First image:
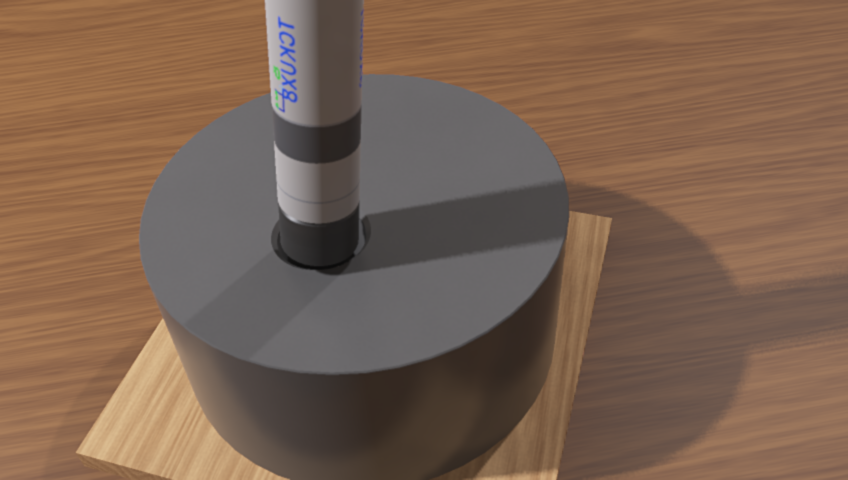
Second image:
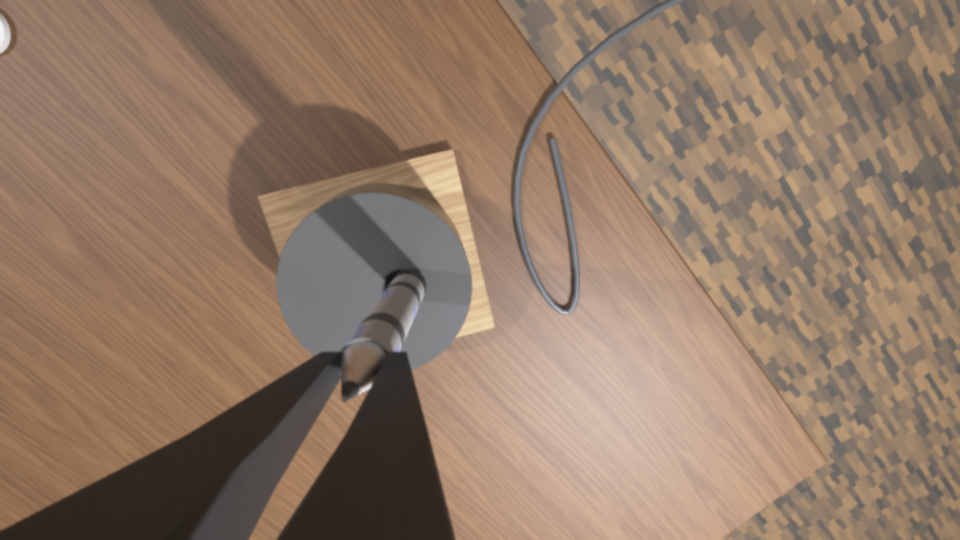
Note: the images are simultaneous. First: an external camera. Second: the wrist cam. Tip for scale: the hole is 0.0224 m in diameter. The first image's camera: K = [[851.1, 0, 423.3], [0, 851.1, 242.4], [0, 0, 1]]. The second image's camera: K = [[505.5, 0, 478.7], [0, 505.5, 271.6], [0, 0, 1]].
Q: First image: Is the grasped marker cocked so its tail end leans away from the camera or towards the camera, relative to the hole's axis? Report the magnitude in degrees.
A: Away, 1.9°
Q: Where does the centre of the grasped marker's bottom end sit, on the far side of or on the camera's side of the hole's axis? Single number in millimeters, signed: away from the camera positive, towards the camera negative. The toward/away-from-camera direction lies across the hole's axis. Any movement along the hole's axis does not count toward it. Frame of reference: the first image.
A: -5.5
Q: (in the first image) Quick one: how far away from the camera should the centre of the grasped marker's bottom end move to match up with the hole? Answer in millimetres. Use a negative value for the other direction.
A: 5.5
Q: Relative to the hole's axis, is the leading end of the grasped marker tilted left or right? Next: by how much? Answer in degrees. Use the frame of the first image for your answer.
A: Left, 6.8°
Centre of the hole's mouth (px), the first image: [321, 233]
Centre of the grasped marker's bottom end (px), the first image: [319, 241]
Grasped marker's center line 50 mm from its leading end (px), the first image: [316, 60]
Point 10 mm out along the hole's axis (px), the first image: [315, 204]
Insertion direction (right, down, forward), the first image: [0.04, 0.69, 0.72]
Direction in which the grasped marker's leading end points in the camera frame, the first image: [-0.07, 0.73, 0.68]
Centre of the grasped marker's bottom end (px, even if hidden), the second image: [410, 285]
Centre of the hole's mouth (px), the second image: [402, 289]
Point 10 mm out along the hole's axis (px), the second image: [401, 294]
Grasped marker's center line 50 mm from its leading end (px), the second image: [396, 309]
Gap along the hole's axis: 2.7 mm
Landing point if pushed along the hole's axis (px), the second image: [410, 283]
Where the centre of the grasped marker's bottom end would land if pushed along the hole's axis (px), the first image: [321, 249]
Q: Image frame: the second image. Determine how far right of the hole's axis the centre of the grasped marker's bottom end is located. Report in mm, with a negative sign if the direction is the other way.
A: 4.0
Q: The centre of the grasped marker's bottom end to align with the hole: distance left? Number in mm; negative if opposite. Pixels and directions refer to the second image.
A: 4.0
